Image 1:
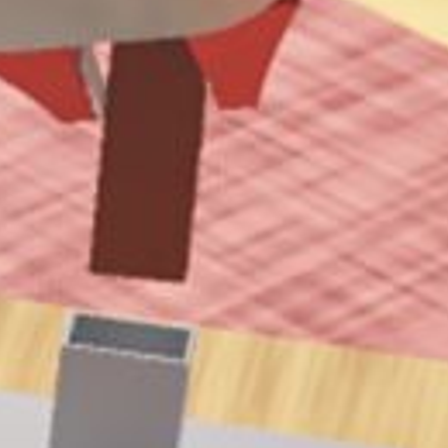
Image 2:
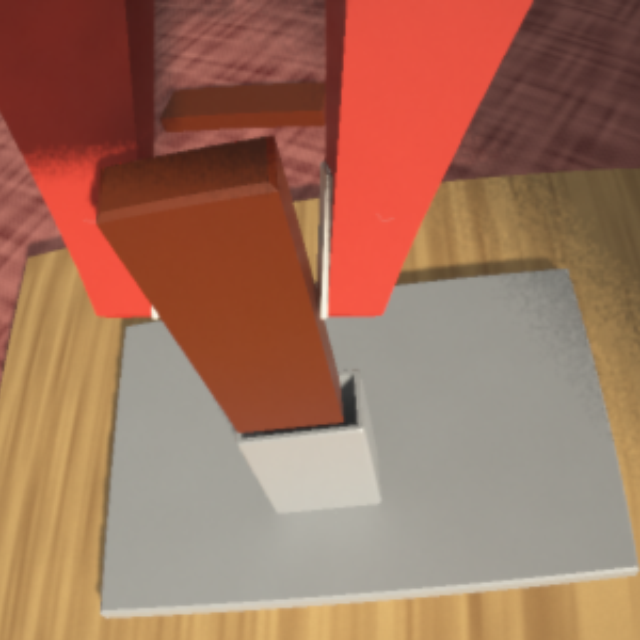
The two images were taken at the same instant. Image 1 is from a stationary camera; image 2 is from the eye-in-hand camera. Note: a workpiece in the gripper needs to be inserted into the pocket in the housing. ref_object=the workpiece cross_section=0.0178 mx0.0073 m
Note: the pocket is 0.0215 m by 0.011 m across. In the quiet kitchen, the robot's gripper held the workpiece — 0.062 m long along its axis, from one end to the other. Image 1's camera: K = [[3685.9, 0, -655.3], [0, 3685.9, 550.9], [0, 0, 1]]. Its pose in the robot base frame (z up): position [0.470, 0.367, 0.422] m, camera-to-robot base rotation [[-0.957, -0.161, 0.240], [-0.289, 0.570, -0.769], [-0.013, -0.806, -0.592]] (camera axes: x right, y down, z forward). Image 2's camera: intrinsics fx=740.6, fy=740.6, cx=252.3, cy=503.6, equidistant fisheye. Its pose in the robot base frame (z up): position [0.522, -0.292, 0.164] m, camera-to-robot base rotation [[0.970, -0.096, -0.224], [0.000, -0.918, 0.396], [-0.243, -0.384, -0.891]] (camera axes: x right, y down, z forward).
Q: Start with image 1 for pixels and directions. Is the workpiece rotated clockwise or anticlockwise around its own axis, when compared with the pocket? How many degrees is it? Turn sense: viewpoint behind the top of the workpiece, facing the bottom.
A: 0 deg
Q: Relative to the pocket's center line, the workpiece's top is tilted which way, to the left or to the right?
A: left
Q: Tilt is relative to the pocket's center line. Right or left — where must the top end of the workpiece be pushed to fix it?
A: It must be pushed to the right.
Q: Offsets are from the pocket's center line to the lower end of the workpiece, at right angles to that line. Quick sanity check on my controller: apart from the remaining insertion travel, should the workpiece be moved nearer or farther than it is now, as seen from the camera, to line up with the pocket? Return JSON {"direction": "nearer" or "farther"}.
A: {"direction": "nearer"}
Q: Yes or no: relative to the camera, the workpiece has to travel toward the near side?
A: Yes
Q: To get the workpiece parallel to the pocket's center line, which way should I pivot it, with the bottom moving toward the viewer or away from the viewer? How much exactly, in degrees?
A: away, 9 deg
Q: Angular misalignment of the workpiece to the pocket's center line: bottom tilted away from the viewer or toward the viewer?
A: toward
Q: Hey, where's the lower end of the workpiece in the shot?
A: [138, 273]
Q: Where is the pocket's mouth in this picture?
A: [129, 336]
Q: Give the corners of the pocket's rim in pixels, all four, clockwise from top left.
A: [75, 312], [191, 329], [185, 360], [67, 343]
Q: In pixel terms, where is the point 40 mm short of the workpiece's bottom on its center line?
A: [159, 68]
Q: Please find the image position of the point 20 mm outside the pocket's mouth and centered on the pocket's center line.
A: [142, 243]
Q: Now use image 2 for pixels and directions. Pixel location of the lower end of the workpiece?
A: [289, 409]
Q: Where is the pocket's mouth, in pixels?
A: [298, 405]
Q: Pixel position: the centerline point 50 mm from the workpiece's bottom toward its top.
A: [214, 242]
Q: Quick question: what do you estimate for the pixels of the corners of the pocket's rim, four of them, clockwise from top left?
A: [241, 387], [353, 373], [357, 425], [241, 438]
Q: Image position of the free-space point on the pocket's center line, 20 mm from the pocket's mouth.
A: [274, 344]
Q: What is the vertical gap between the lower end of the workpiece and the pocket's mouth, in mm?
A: 9.7 mm
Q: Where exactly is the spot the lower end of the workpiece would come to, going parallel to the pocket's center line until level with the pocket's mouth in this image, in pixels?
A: [300, 435]
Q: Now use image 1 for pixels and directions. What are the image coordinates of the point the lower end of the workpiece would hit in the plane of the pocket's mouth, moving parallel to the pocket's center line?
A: [132, 318]
